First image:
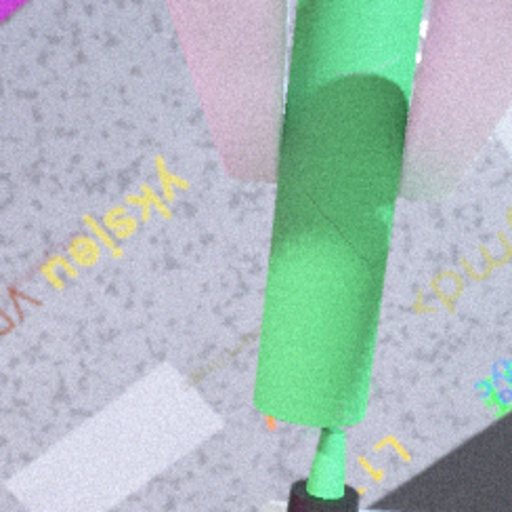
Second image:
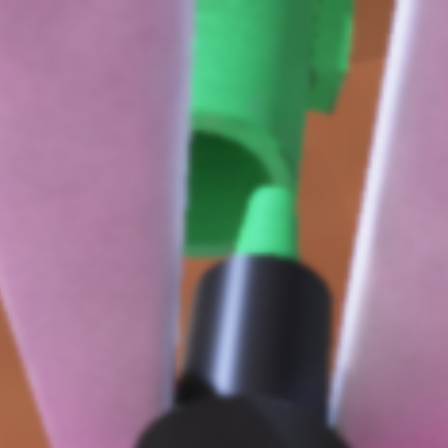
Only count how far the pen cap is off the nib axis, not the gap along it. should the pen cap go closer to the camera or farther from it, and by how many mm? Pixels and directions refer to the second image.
closer to the camera, 3 mm

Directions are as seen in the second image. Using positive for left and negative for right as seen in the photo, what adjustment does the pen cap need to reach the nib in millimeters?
-5 mm

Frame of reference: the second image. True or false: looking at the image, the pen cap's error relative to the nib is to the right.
False
